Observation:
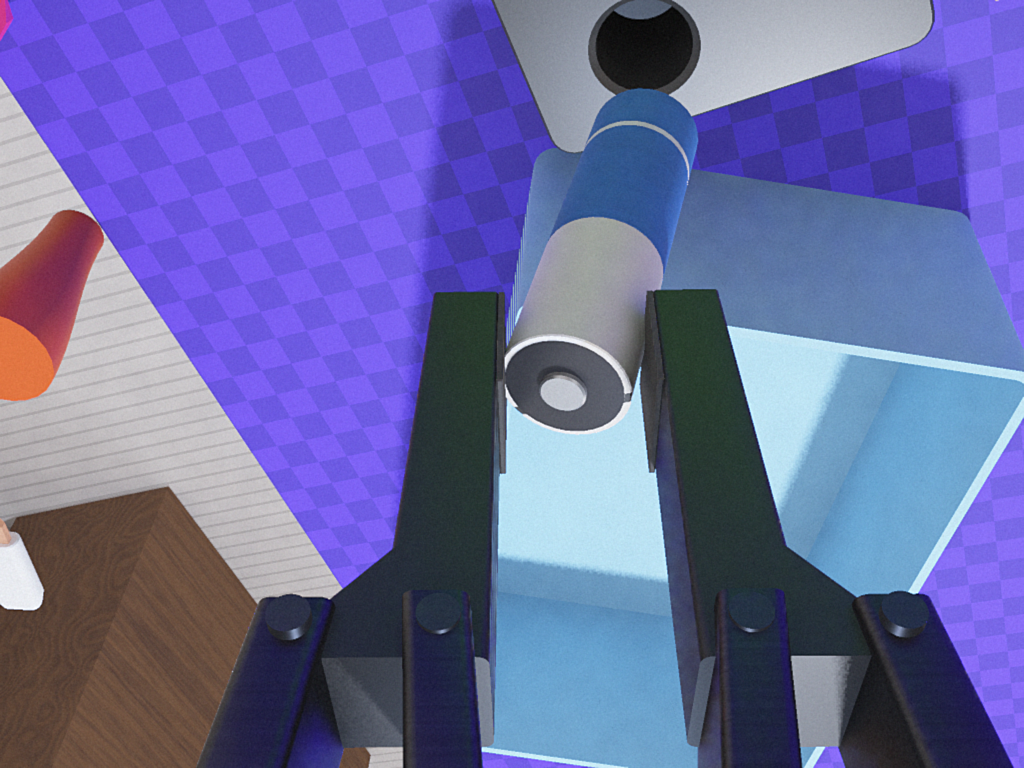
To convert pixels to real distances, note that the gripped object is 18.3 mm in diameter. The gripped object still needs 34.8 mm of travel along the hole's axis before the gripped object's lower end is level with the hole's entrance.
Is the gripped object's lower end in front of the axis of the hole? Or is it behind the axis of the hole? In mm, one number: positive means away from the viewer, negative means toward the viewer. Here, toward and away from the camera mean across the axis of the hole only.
-0.2

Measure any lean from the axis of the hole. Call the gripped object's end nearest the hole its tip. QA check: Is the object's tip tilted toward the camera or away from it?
The tip is tilted 2° toward the camera.

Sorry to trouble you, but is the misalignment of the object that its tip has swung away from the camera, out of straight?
No

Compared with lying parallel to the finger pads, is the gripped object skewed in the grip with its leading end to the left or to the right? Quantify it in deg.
Right, 14 degrees

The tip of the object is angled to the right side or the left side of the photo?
It is angled to the right side.

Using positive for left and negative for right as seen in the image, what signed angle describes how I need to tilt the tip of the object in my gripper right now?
11°

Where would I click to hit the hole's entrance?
[644, 49]

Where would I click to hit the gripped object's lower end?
[645, 135]

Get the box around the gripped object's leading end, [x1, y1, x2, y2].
[593, 87, 697, 179]

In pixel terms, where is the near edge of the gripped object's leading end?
[643, 87]

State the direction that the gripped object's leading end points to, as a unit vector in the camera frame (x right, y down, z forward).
[0.25, -0.67, 0.69]

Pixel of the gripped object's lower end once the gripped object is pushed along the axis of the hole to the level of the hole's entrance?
[642, 48]
